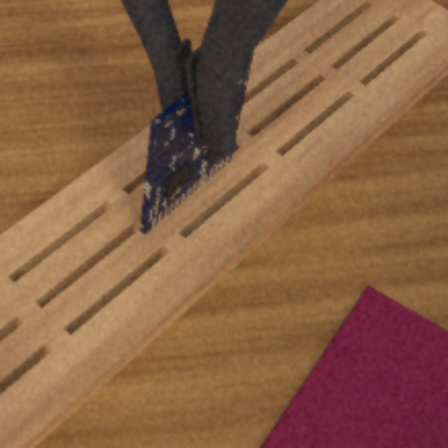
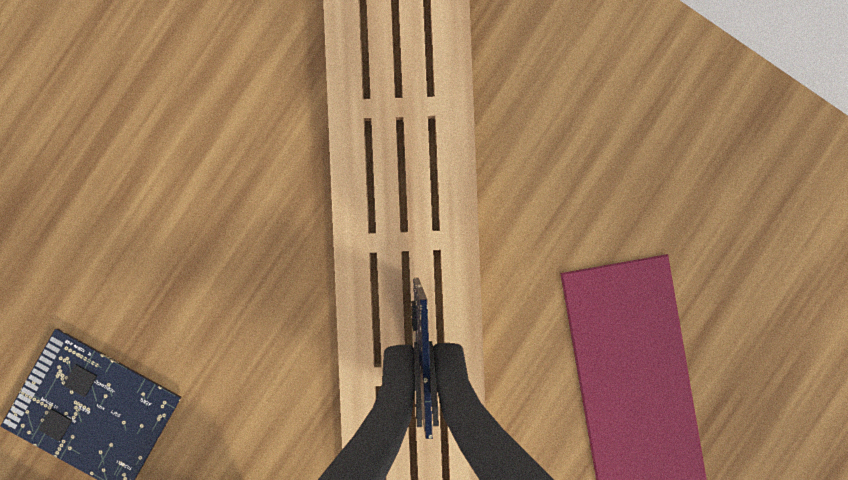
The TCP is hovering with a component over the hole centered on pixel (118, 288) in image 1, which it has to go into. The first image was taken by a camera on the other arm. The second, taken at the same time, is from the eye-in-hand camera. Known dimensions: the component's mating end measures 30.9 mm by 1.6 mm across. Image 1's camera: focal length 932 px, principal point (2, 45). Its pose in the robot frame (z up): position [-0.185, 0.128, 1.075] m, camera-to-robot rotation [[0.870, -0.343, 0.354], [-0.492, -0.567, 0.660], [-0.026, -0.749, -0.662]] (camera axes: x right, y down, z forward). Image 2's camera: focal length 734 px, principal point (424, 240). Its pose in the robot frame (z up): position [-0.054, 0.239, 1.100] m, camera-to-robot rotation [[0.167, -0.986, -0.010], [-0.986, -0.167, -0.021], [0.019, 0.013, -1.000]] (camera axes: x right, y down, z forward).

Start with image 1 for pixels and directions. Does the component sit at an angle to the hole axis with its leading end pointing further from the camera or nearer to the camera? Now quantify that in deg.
further, 4°
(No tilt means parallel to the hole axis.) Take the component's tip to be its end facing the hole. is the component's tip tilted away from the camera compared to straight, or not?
yes
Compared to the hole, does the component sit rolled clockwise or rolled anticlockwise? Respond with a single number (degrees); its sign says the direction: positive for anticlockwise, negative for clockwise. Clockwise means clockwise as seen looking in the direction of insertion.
0
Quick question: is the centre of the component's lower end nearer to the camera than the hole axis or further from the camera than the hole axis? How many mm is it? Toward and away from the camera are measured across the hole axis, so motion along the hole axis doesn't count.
further, 27.7 mm
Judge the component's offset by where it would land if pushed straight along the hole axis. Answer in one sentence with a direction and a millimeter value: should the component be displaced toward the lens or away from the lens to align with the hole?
It should be displaced 27.7 mm toward the lens.
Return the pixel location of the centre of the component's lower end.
(186, 195)
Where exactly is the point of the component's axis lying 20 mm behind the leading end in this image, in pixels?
(195, 141)
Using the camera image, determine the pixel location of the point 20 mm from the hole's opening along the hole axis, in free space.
(124, 231)
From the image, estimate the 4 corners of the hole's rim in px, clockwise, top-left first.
(63, 328), (163, 245), (170, 251), (70, 335)
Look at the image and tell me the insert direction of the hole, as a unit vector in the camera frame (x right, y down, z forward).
[0.03, 0.75, 0.66]
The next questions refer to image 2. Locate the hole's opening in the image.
(444, 440)
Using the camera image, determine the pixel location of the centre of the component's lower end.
(417, 334)
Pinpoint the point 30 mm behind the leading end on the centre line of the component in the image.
(424, 359)
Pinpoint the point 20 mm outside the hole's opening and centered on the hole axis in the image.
(448, 463)
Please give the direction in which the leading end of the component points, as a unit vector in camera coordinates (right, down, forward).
[-0.06, -0.07, 1.00]
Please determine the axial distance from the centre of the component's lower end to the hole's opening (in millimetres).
1.6 mm
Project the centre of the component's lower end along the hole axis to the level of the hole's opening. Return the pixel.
(417, 333)
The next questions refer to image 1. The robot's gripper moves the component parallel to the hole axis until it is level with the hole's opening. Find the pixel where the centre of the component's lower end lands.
(186, 199)
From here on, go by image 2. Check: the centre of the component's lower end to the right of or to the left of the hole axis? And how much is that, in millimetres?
left, 7.3 mm
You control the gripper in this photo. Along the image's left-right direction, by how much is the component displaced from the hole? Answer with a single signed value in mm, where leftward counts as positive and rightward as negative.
+7.3 mm
